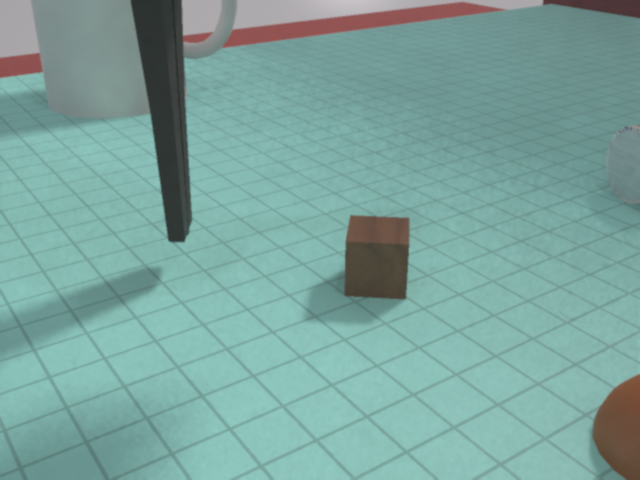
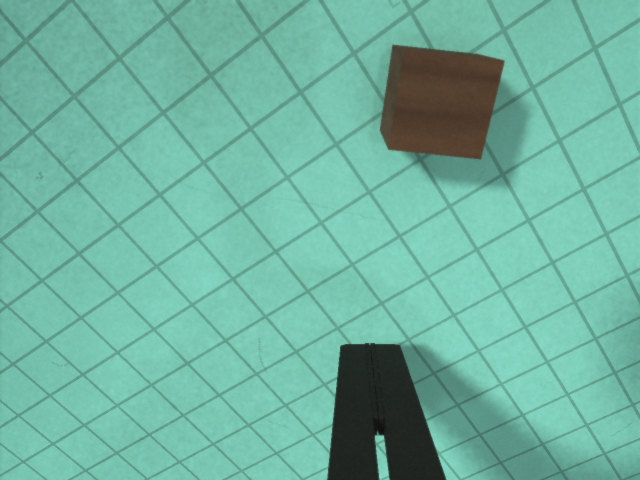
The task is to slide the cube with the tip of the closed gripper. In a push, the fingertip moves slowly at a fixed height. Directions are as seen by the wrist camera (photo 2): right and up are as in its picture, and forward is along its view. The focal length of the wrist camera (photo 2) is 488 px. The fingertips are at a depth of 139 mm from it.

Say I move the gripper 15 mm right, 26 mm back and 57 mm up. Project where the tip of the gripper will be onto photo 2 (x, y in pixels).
[446, 130]

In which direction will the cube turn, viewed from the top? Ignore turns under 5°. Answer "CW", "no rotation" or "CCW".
CCW

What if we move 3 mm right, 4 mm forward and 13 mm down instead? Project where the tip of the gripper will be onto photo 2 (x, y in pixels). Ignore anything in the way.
[379, 392]

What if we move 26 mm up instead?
[369, 258]
